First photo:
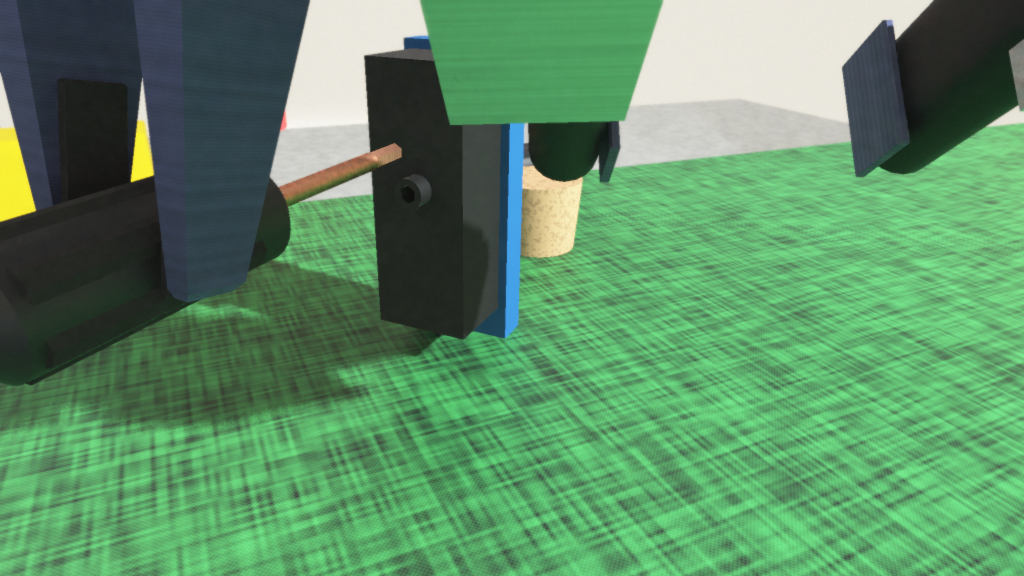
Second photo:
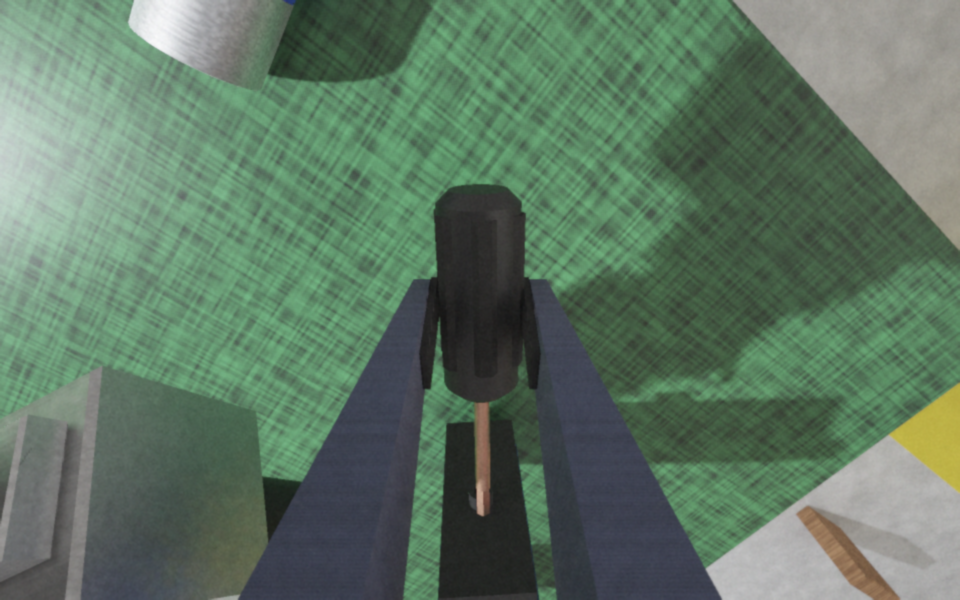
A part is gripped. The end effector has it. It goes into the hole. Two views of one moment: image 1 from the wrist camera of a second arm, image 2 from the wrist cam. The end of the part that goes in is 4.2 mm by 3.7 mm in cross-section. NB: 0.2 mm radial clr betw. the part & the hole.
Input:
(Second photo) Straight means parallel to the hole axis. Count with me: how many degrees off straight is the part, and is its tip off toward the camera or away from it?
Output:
2 degrees, toward the camera.
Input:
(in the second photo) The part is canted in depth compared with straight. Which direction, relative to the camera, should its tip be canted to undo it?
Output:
Away from the camera
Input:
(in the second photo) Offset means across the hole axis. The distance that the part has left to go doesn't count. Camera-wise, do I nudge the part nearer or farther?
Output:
farther
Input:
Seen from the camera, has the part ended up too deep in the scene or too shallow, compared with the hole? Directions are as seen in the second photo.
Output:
Too shallow
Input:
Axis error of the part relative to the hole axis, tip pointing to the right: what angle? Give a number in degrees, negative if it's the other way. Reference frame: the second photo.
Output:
-2
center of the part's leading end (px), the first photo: [395, 151]
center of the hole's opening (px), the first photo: [407, 194]
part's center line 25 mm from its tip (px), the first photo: [328, 178]
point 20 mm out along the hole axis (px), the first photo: [360, 217]
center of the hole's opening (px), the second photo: [480, 489]
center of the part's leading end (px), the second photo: [483, 511]
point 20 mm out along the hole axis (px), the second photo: [477, 442]
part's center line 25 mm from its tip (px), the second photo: [482, 445]
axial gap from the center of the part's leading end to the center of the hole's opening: 3.5 mm
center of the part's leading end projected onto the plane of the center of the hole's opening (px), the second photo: [483, 519]
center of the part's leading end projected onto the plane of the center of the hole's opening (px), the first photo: [403, 148]
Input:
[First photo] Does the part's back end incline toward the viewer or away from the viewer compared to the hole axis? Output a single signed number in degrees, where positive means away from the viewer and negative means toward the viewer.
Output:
+2
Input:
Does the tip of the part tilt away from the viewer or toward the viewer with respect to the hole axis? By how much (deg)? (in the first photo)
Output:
2° toward
